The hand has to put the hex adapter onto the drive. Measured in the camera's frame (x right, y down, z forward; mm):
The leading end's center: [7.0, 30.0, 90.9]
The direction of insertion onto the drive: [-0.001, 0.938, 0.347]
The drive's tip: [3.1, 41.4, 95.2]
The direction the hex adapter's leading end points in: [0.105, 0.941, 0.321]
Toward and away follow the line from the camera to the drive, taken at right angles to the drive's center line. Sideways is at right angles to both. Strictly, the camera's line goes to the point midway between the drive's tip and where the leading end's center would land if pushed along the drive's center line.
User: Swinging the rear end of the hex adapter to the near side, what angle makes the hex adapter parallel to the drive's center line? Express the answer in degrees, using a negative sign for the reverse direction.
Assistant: 1

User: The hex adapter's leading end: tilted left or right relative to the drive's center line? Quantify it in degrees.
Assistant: right, 6°

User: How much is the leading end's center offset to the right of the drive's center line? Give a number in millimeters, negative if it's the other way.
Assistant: 3.9
